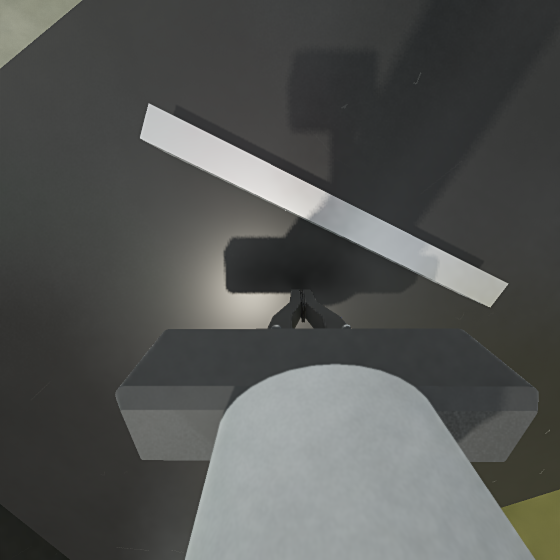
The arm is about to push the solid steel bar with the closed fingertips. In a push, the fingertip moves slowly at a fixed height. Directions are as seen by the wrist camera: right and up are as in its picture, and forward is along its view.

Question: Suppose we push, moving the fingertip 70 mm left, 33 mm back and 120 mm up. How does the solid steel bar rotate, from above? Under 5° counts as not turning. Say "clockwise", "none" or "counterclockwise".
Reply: clockwise

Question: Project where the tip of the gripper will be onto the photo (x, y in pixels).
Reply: (190, 103)

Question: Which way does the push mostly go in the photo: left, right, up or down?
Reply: up

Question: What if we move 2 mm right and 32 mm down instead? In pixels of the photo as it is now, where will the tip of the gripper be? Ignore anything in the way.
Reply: (303, 339)

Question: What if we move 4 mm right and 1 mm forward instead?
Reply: (306, 297)
